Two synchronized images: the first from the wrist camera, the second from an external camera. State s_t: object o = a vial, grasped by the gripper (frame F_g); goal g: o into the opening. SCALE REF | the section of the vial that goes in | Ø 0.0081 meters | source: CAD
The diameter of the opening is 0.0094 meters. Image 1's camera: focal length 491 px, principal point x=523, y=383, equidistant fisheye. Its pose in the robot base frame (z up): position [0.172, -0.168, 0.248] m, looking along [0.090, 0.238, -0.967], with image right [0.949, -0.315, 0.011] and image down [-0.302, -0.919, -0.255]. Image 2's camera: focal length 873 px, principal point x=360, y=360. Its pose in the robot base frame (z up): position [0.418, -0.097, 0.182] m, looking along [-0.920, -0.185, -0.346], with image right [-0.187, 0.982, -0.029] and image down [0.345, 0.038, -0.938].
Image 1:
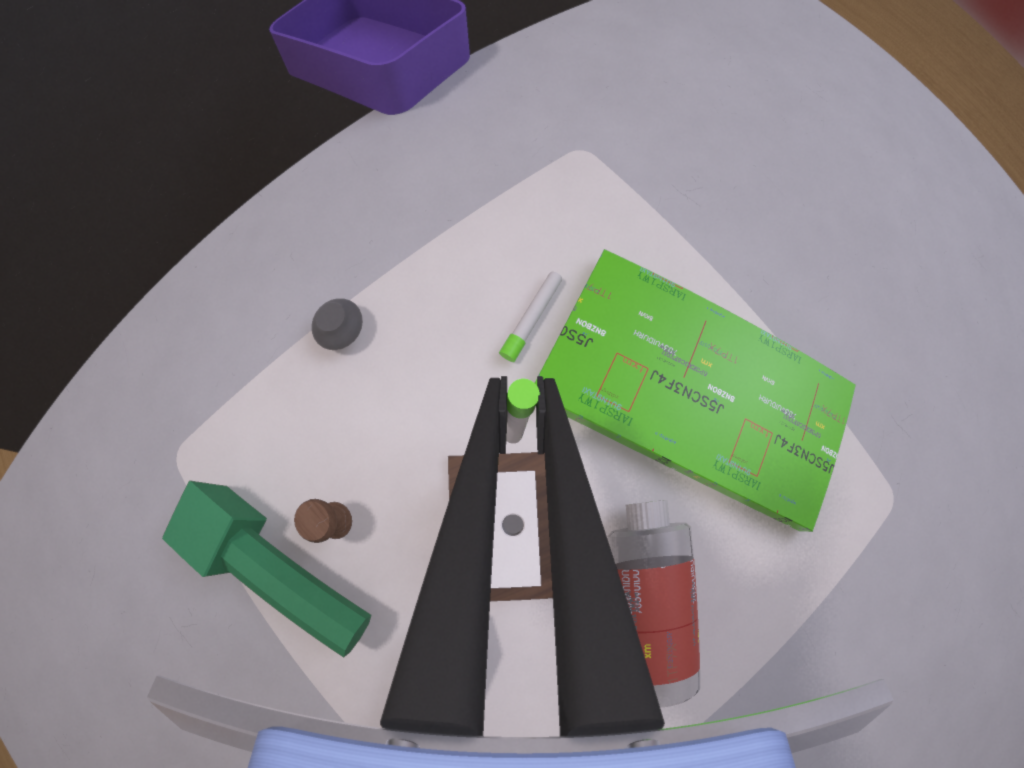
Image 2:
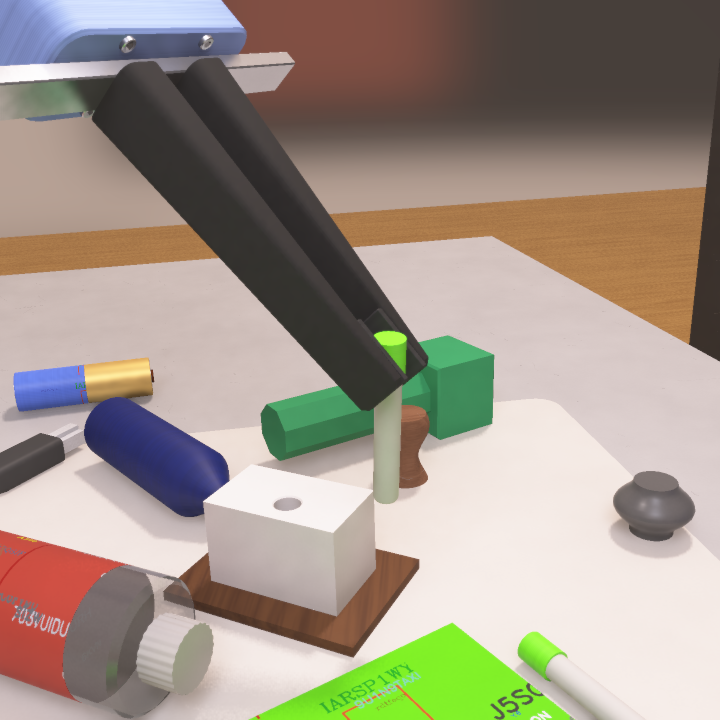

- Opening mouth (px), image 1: x=512, y=525
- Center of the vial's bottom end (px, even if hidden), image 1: x=512, y=434
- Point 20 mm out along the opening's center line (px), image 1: x=512, y=526
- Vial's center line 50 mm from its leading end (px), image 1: x=522, y=398
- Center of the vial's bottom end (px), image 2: x=385, y=497
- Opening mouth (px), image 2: x=287, y=503
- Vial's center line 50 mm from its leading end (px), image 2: x=389, y=353
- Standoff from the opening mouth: 11.5 mm
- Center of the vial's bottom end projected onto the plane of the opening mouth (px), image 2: x=386, y=529
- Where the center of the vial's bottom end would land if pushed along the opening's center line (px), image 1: x=513, y=438
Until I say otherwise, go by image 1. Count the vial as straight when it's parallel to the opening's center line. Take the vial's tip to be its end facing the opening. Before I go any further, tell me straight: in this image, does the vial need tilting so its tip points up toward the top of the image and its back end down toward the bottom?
Yes
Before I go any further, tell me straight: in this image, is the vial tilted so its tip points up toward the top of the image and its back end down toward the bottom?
No
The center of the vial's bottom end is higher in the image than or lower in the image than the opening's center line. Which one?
Higher
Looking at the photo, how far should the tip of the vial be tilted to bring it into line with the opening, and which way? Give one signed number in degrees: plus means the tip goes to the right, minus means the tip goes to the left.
4°
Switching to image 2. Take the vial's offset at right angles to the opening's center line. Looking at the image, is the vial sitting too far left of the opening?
No
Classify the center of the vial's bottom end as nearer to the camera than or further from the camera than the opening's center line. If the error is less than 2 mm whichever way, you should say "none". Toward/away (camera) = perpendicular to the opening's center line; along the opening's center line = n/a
Nearer
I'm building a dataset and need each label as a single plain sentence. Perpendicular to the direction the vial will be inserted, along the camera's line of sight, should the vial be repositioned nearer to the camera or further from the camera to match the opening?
It should be repositioned further from the camera.
